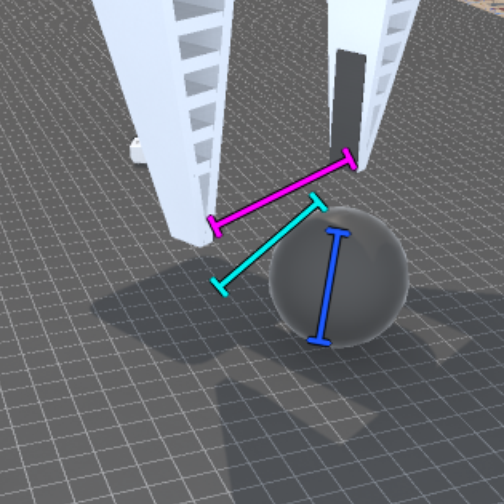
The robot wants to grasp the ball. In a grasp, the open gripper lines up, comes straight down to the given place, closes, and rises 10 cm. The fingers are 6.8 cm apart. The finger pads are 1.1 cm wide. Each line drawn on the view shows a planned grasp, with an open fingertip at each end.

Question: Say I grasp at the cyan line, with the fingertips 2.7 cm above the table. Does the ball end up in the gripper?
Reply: No
